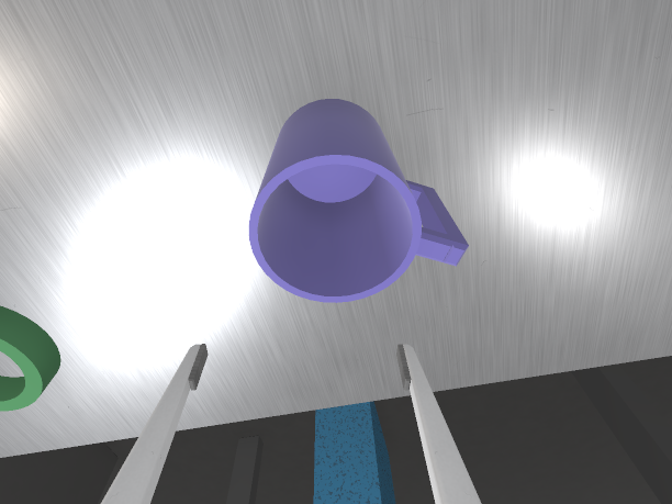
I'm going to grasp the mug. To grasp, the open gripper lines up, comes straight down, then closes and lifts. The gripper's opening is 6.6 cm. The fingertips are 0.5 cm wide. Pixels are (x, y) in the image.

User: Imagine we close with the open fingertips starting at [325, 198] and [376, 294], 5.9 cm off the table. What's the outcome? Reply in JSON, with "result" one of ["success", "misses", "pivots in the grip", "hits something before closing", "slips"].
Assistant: {"result": "success"}
